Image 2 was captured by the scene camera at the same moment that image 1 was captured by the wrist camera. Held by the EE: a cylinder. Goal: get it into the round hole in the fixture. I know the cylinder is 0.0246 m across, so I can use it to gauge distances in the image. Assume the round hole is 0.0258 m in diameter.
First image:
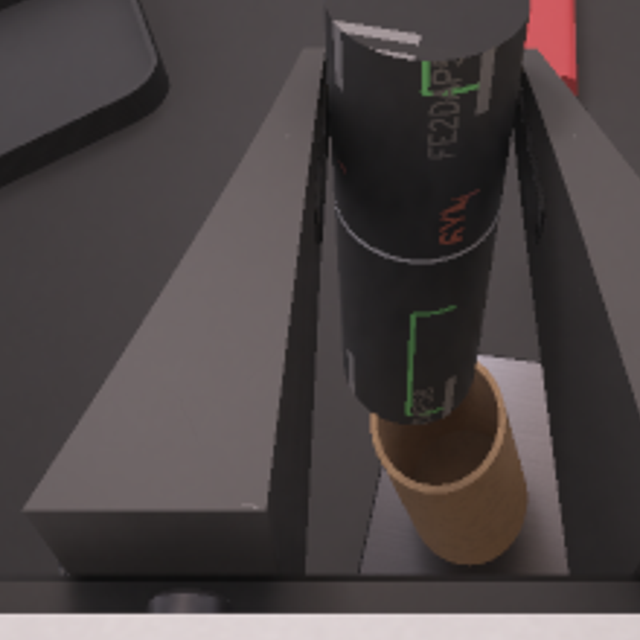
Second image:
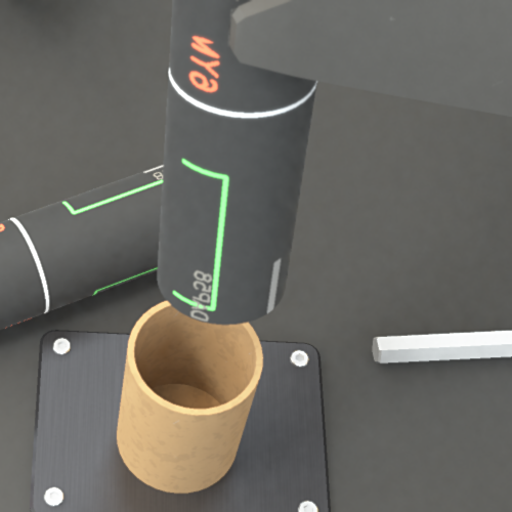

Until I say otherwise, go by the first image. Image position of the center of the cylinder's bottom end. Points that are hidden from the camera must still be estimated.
[409, 354]

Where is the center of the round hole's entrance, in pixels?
[437, 415]

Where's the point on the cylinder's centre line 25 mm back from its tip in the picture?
[413, 278]

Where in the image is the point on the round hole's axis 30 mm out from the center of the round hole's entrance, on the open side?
[408, 341]

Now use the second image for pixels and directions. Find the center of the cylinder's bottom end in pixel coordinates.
[221, 278]

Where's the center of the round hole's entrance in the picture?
[195, 354]

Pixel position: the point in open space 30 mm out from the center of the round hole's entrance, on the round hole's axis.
[211, 277]

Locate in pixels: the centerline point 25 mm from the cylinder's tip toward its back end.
[231, 179]

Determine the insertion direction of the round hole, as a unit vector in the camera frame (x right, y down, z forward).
[-0.02, 0.54, 0.84]

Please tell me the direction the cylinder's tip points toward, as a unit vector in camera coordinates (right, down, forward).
[0.01, 0.71, 0.70]

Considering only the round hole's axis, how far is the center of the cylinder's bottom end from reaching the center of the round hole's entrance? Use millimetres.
29.2 mm

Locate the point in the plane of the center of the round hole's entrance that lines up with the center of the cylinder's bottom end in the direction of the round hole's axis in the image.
[204, 352]

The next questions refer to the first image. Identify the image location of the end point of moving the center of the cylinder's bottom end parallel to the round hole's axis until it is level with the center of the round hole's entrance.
[437, 425]

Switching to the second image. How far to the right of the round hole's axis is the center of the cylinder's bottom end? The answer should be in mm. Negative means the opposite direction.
1.8

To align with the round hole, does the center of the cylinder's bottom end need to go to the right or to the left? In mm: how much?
1.8 mm left

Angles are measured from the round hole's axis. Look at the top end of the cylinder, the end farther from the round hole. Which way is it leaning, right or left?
Left

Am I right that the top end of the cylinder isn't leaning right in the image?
Yes

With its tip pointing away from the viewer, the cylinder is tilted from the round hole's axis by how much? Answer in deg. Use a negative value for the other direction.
-12

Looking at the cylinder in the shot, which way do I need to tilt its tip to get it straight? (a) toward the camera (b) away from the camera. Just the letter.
b

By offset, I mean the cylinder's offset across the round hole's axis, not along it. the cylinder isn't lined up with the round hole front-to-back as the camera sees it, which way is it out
back, away from the camera

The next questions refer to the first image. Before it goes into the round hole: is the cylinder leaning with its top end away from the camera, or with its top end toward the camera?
toward

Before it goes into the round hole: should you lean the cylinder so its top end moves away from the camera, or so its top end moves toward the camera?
away
